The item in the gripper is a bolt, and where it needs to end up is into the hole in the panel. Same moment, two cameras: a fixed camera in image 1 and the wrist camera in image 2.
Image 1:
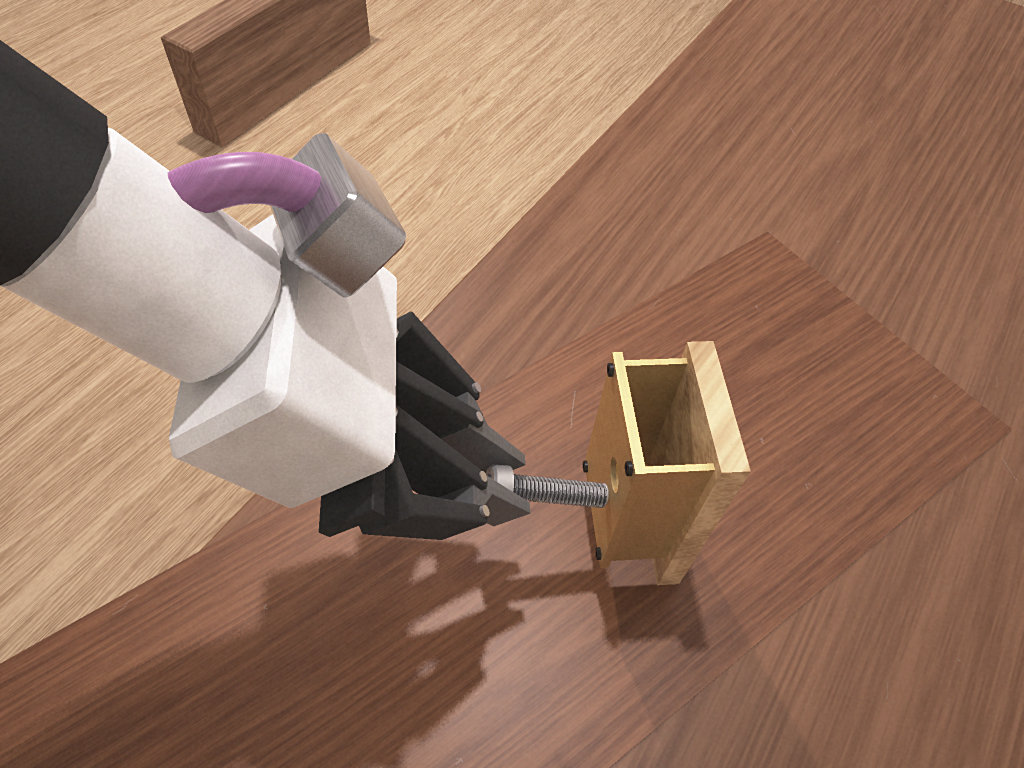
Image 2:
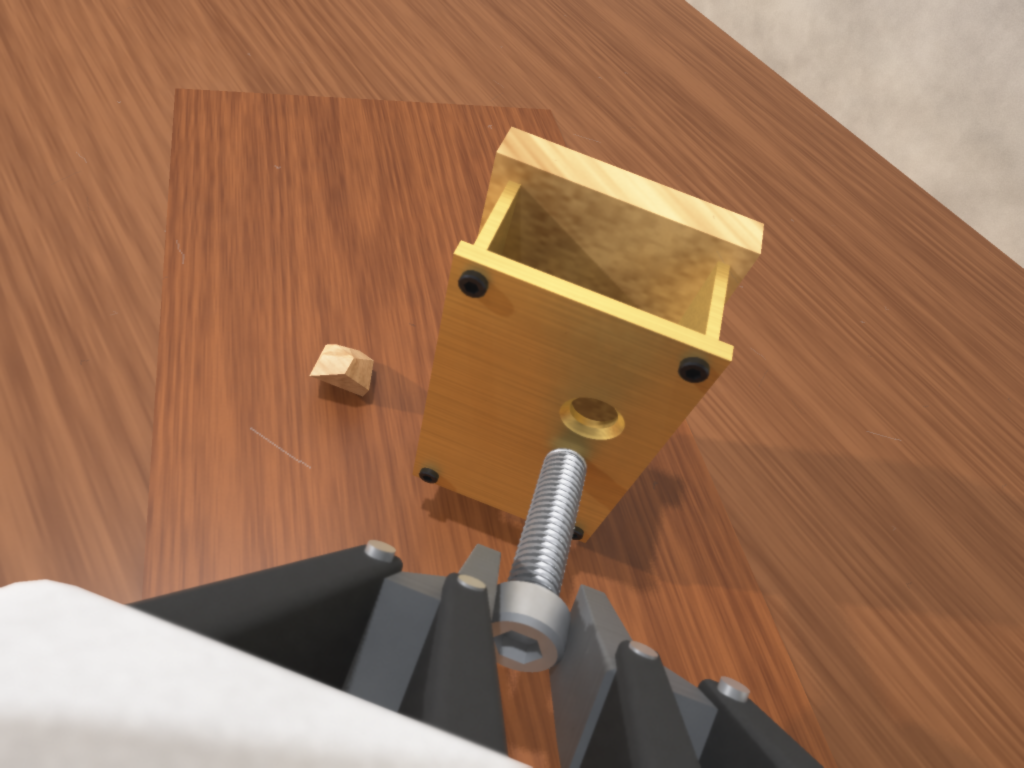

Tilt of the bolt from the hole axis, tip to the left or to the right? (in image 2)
Left
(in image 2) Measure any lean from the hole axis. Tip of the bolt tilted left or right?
Left
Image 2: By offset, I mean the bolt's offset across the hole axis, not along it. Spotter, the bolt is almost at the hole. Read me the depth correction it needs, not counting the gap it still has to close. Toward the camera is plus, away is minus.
+20.8 mm
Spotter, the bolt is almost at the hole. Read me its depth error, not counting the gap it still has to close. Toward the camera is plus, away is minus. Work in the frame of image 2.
-20.8 mm
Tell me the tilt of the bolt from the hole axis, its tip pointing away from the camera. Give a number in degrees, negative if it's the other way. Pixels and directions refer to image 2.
16
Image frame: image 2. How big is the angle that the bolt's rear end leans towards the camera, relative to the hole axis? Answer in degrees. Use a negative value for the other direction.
16
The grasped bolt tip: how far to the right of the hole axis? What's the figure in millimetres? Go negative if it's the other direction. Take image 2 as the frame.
-3.0
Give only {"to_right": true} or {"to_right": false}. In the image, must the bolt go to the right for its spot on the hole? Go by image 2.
{"to_right": true}
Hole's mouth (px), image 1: [614, 474]
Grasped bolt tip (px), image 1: [603, 495]
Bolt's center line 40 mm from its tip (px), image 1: [523, 488]
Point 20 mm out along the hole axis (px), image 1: [569, 476]
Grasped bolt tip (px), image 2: [565, 464]
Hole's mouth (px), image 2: [591, 419]
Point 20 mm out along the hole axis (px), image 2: [571, 487]
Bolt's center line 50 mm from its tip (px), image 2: [525, 619]
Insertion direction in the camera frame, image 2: [0.30, -0.74, 0.60]
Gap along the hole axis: 1.7 mm
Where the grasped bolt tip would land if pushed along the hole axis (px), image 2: [567, 459]
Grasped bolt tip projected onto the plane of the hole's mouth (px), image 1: [607, 495]
